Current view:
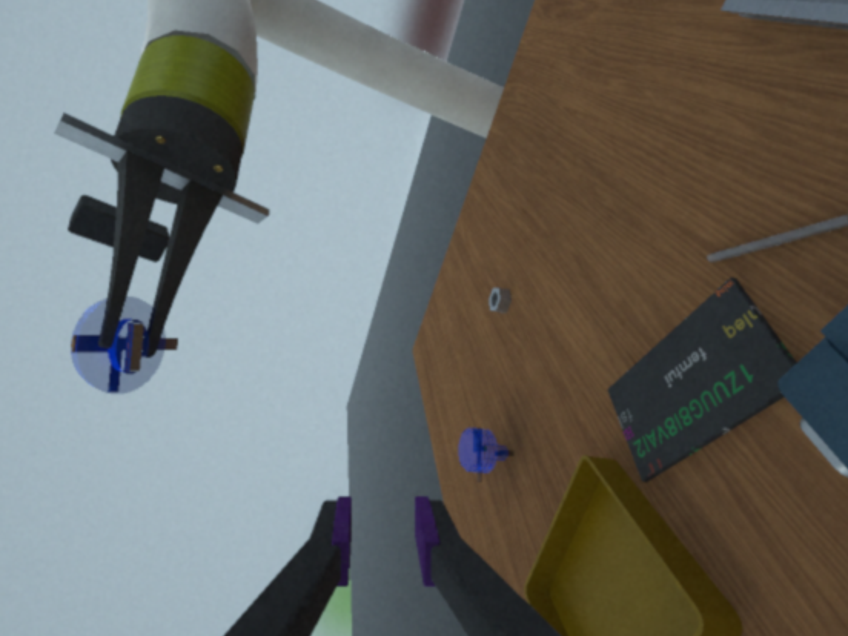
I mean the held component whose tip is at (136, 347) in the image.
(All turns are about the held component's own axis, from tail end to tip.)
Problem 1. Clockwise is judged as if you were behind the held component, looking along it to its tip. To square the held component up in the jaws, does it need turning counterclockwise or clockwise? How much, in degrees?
Counterclockwise, 14°
